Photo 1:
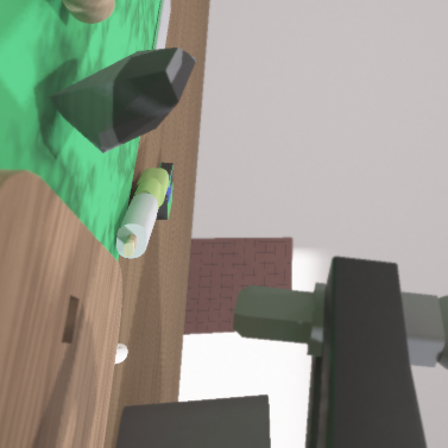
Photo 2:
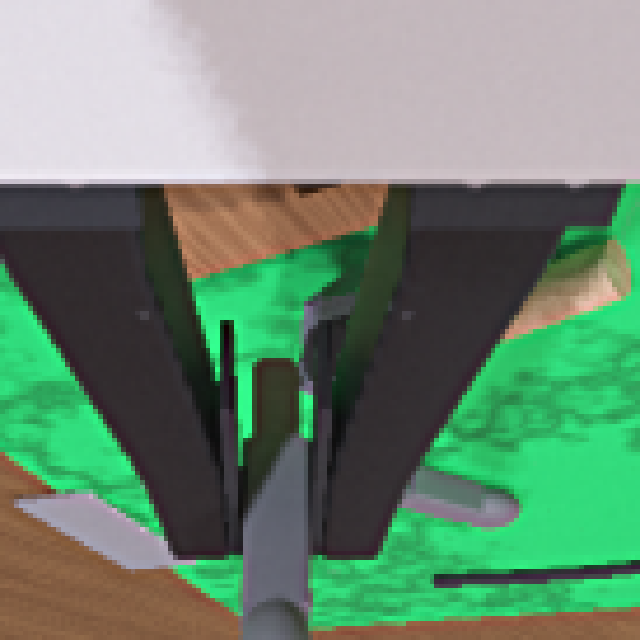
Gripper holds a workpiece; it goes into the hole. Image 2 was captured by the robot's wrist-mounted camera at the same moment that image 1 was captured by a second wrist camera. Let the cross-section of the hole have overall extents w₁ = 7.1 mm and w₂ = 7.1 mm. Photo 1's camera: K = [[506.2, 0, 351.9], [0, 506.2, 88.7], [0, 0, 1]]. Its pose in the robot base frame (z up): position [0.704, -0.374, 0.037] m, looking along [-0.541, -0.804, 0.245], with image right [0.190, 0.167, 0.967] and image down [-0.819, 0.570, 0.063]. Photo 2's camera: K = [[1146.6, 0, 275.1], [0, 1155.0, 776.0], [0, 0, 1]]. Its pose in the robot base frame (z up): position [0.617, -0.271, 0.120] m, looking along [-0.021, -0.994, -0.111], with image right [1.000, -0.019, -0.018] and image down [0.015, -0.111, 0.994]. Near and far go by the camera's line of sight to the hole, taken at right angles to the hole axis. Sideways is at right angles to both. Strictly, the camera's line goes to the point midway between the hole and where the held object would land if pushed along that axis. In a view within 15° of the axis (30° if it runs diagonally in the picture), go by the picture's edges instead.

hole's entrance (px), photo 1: (71, 319)
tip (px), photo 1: (235, 310)
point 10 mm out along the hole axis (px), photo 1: (134, 316)
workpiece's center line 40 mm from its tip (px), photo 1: (436, 330)
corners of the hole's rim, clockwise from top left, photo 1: (70, 294), (79, 299), (71, 343), (61, 342)
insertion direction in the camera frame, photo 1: [-0.97, -0.06, -0.24]
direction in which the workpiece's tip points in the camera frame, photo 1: [-0.99, -0.14, -0.09]
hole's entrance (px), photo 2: (311, 176)
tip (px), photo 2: (275, 368)
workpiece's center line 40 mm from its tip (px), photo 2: (275, 620)
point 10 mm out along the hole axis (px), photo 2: (310, 241)
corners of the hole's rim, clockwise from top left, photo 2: (278, 170), (322, 155), (344, 183), (301, 197)
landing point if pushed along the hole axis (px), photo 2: (279, 191)
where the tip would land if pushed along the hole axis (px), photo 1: (79, 316)

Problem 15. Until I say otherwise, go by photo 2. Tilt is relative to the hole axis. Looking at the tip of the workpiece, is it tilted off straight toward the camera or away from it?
Away

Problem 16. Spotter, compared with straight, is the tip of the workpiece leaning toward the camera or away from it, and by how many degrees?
Away from the camera, 9.9°

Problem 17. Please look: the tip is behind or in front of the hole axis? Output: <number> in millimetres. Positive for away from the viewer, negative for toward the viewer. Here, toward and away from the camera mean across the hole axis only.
4

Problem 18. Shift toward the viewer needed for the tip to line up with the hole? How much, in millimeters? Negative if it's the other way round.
4

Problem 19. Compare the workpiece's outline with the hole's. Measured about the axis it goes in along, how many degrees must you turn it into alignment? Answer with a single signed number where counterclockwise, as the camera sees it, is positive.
+31.2 degrees

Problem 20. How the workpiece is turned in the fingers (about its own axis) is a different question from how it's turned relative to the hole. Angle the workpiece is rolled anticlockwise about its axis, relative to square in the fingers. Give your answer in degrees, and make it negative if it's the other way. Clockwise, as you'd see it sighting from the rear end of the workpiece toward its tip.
-2.1

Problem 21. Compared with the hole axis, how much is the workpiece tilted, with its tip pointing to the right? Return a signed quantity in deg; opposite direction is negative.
-1.1

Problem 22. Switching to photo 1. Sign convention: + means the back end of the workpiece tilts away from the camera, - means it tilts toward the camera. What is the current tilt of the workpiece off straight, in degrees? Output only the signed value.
-6.3

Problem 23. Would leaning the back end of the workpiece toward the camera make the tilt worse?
Yes
